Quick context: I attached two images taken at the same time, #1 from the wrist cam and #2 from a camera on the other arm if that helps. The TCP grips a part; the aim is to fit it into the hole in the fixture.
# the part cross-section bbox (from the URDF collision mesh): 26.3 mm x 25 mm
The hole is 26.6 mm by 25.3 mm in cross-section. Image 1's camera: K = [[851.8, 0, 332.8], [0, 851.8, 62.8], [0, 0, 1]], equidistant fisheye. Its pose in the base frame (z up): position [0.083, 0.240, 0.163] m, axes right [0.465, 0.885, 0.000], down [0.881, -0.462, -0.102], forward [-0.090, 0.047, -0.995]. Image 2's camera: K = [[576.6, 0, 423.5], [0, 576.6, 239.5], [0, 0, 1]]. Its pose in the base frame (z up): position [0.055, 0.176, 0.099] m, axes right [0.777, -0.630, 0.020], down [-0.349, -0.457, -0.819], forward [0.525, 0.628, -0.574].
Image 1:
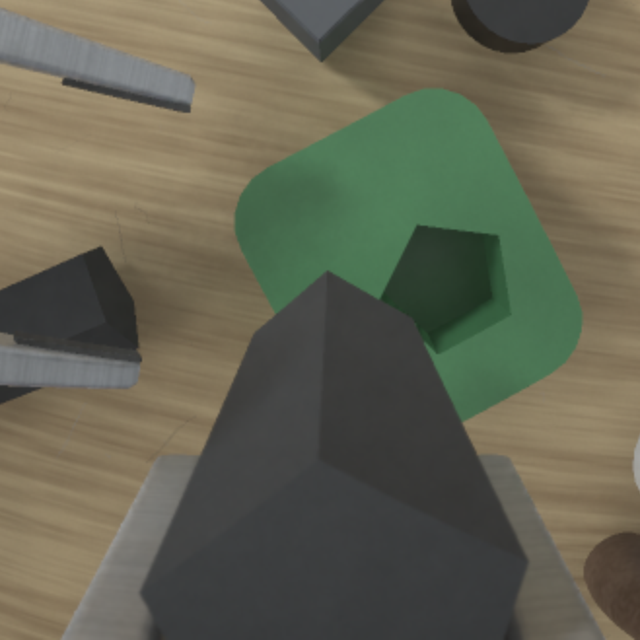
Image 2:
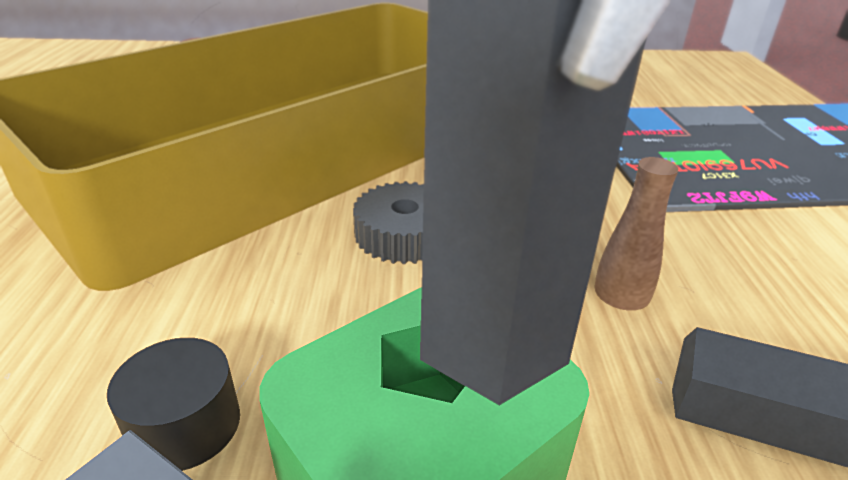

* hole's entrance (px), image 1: x=449, y=286
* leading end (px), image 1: x=335, y=350
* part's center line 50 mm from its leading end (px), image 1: x=336, y=455
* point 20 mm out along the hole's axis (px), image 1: x=464, y=304
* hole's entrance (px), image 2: x=428, y=358
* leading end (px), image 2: x=492, y=344
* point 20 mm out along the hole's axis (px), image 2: x=431, y=294
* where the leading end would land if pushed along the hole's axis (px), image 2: x=481, y=433
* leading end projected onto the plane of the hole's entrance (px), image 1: x=335, y=320
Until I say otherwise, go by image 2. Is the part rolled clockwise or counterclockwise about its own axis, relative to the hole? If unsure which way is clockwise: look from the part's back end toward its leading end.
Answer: clockwise
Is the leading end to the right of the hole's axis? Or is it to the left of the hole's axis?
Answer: right
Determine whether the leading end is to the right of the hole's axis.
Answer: yes
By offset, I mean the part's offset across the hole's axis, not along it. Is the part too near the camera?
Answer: Yes
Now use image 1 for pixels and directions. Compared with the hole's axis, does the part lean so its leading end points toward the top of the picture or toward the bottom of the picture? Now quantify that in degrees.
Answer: 0°
